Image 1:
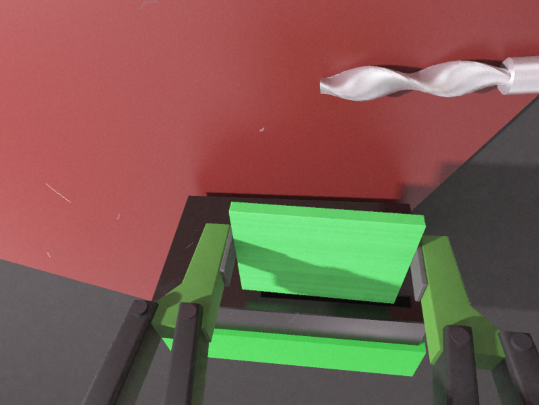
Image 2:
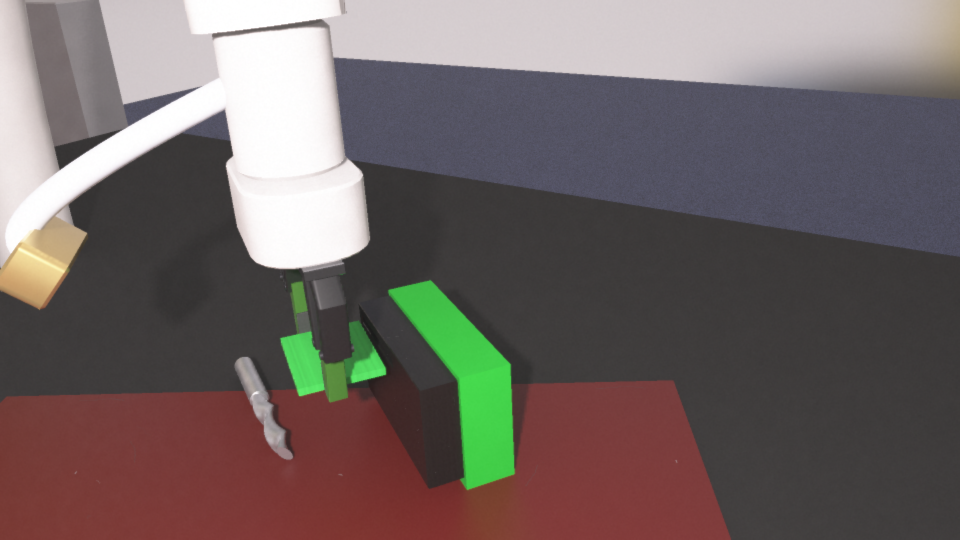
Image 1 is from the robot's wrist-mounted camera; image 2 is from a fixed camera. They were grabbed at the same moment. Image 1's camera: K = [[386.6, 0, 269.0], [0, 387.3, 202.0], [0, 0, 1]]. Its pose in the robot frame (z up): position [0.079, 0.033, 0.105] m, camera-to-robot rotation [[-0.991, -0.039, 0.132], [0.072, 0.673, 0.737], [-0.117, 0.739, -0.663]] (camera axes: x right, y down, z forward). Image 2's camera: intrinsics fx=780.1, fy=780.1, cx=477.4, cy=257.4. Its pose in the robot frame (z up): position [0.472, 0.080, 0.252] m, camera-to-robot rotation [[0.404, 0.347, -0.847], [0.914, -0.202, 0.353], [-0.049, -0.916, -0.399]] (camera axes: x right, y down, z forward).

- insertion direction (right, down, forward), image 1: [0.07, 0.67, 0.74]
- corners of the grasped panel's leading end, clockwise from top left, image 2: [359, 320], [385, 367], [386, 374], [359, 326]
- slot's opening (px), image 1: [334, 296]
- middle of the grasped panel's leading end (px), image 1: [316, 291]
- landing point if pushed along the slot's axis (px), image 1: [316, 297]
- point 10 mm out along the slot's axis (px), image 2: [360, 344]
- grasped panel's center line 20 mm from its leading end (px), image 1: [319, 263]
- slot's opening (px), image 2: [376, 340]
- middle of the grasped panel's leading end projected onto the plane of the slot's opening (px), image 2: [380, 343]
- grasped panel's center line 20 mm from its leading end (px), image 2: [338, 354]
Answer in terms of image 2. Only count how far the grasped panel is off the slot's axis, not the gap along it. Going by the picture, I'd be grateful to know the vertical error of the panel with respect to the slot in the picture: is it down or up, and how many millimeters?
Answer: Down, 2.7 mm
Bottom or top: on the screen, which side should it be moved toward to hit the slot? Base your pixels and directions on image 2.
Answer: top
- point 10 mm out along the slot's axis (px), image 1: [335, 283]
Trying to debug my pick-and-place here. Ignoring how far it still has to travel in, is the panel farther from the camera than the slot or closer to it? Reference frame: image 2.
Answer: Closer
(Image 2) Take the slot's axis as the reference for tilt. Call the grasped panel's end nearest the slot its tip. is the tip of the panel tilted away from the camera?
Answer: no
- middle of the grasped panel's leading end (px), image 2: [371, 345]
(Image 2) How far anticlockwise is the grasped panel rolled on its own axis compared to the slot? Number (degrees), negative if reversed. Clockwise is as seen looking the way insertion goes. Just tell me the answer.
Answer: -0.5
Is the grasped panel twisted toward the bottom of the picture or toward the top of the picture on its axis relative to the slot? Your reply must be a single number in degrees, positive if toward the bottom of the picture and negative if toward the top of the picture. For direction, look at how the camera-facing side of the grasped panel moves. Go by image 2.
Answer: 0.5
